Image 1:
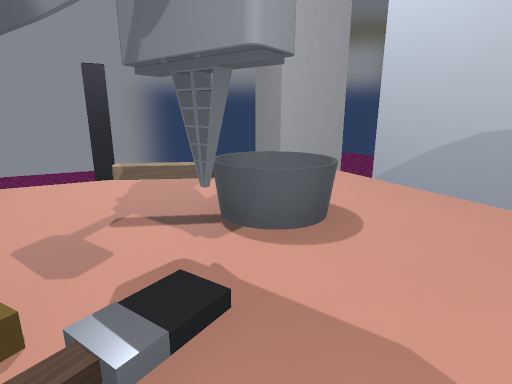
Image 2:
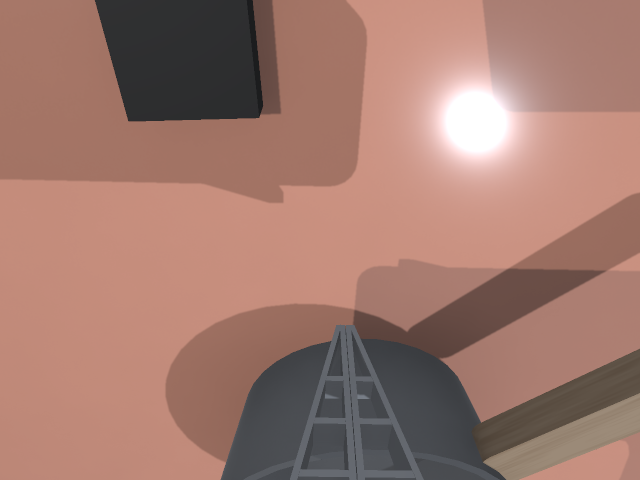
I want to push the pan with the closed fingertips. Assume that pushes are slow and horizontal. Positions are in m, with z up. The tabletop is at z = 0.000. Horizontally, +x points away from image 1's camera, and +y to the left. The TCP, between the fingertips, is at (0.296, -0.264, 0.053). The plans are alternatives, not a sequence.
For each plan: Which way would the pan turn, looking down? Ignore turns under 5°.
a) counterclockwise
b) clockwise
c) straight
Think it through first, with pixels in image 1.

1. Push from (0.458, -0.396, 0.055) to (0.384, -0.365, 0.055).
Center of mass: (268, 191)
Path: (328, 156) to (314, 165)
Looking along the push, its line passes 0.050 m left of the center of mass.
Pushing on the left turns it clockwise.
Answer: b

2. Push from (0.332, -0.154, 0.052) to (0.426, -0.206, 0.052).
Center of mass: (268, 191)
Path: (88, 177) to (173, 161)
Looking along the push, its line passes 0.111 m left of the center of mass.
Pushing on the left turns it clockwise.
Answer: b

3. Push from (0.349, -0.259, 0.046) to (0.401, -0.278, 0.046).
Center of mass: (268, 191)
Path: (208, 181) to (232, 171)
Looking along the push, its line passes 0.038 m left of the center of mass.
Pushing on the left turns it clockwise.
Answer: b
